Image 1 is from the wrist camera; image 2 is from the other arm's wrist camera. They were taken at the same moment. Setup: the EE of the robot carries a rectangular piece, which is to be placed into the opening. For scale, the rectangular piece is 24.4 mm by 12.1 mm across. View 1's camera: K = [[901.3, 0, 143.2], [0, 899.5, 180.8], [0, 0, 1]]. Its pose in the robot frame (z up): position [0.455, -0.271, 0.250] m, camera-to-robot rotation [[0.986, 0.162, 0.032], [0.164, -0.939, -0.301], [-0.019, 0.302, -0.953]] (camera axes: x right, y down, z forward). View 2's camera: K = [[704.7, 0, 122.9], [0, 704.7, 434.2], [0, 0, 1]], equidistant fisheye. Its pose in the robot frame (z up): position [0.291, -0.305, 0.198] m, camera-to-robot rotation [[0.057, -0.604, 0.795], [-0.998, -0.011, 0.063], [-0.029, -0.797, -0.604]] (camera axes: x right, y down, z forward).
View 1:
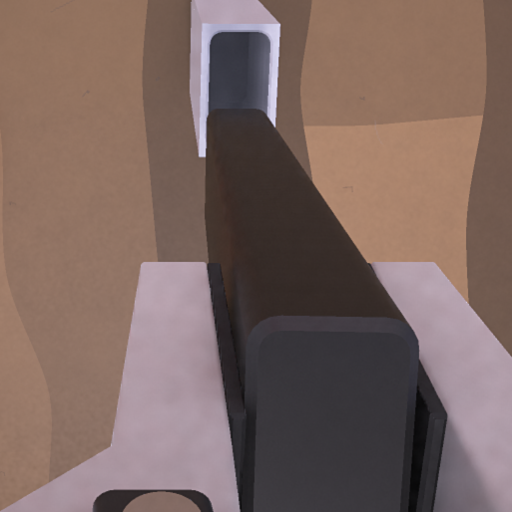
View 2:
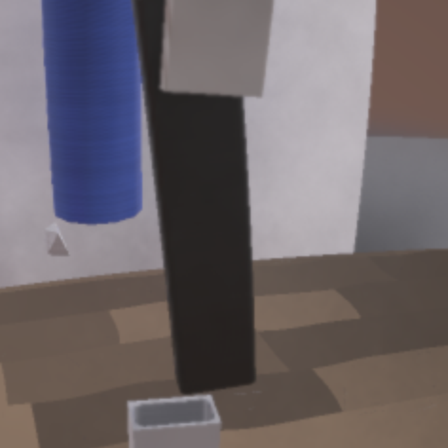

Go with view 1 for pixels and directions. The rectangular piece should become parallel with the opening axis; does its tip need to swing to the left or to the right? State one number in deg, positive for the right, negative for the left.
-1.4
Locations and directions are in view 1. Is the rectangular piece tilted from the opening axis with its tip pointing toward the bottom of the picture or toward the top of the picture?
down
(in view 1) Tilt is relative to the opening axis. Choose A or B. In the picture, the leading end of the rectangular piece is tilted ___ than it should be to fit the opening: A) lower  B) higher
A
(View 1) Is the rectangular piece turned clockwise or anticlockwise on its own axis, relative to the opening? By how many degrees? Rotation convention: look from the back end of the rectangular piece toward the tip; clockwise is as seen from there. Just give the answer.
0.2 deg anticlockwise
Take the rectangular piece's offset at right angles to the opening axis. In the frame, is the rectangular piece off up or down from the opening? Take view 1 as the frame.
down
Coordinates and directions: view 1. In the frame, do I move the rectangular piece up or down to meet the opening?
up
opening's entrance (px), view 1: (238, 92)
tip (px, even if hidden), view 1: (235, 168)
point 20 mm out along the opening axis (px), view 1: (247, 114)
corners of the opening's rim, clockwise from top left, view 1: (210, 32), (271, 32), (266, 149), (207, 149)
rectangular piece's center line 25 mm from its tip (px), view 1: (243, 196)
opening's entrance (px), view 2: (173, 411)
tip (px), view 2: (215, 380)
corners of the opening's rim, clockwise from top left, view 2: (133, 404), (207, 398), (214, 419), (137, 426)
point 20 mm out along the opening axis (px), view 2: (174, 358)
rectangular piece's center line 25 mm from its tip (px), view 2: (211, 311)
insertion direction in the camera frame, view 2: [0.03, 0.80, 0.60]
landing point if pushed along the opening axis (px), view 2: (213, 410)
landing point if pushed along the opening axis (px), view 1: (231, 153)
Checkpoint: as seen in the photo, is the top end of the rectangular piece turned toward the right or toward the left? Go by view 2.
left
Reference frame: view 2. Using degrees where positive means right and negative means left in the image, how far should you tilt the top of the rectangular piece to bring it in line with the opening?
5.4°
